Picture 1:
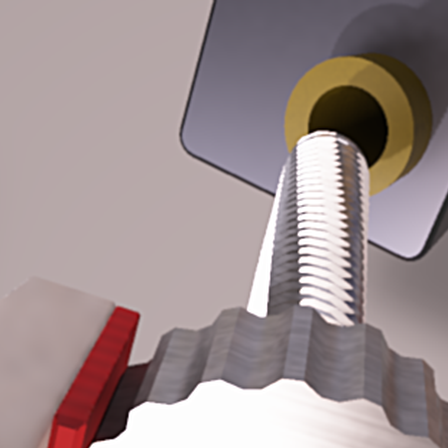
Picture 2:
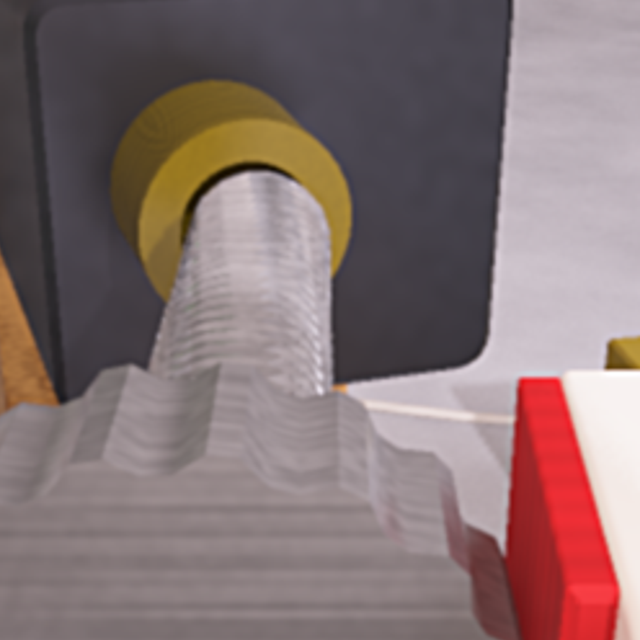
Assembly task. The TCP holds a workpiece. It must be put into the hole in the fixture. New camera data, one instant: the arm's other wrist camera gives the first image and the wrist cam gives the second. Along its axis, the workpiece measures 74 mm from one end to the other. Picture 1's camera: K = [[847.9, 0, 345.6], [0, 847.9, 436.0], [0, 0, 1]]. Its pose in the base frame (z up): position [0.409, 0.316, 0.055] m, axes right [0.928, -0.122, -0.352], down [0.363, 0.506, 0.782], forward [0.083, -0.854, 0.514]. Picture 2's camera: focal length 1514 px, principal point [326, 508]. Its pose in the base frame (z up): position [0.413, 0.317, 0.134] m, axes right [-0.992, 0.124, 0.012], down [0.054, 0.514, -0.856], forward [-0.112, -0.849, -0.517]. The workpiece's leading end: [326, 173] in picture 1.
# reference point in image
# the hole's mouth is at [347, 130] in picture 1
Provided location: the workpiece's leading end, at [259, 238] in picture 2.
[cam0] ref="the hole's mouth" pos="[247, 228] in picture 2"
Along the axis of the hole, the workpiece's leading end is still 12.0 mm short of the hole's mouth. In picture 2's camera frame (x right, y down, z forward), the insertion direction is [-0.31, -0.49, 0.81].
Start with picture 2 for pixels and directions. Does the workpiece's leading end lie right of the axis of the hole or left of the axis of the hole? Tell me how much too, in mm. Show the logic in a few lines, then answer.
Tip at [259, 238], hole at [247, 228]
Gap along the axis ≈ 12.0 mm
Pushed straight in, it lands at [222, 191]
Its miss has a component of 23.3 px left
Scale that way ≈ 10.66 px/mm
Offset = 23.3 / 10.66 = 2.2 mm
So: 2.2 mm left

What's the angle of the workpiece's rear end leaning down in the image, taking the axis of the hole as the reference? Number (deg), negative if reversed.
-4

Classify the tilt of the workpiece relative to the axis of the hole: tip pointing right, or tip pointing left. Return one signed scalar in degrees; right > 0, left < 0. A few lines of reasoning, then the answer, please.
Tip at [259, 238]
50 mm back along its center line: [223, 507]
If it were straight, that would be at [502, 544]
The difference has a component of 268.0 px left
At about 17.15 px/mm, that's 268.0 / 17.15 = 15.6 mm
Its rear end leans asin(15.6 / 50) = 18° that way, so its tip points right
So: 18

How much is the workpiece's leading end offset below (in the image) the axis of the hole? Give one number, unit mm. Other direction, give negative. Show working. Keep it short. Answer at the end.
Tip at [259, 238], hole at [247, 228]
Gap along the axis ≈ 12.0 mm
Pushed straight in, it lands at [222, 191]
Its miss has a component of 39.4 px up in the image
Scale that way ≈ 10.5 px/mm
Offset = 39.4 / 10.5 = 3.8 mm
So: -3.8
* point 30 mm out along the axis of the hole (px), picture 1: [272, 160]
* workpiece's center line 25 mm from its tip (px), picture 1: [316, 250]
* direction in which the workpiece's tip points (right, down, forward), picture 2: [0.00, -0.45, 0.89]
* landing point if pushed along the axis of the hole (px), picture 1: [352, 160]

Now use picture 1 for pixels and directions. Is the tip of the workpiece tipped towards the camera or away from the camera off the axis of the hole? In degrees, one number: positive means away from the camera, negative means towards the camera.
10

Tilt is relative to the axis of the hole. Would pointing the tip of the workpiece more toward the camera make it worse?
No

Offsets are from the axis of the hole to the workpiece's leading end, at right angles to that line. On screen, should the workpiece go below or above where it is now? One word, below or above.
above
